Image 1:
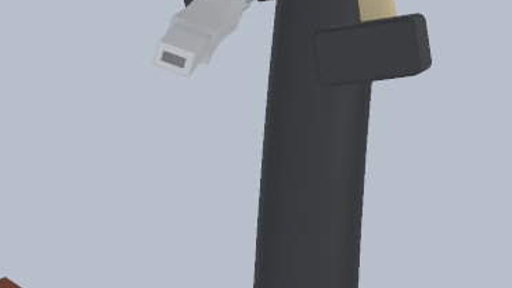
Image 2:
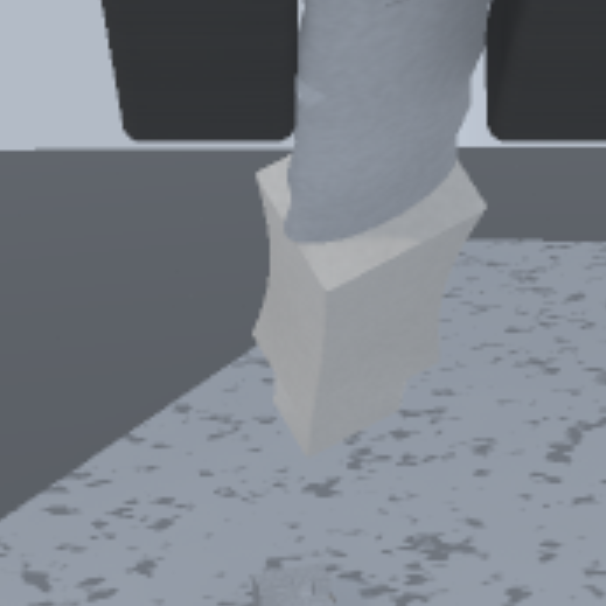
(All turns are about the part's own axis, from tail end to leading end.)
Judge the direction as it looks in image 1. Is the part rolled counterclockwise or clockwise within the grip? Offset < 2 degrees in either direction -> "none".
Clockwise
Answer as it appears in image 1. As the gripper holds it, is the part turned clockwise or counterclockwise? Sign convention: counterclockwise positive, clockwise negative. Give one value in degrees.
-29
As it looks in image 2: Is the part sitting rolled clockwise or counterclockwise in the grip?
Counterclockwise
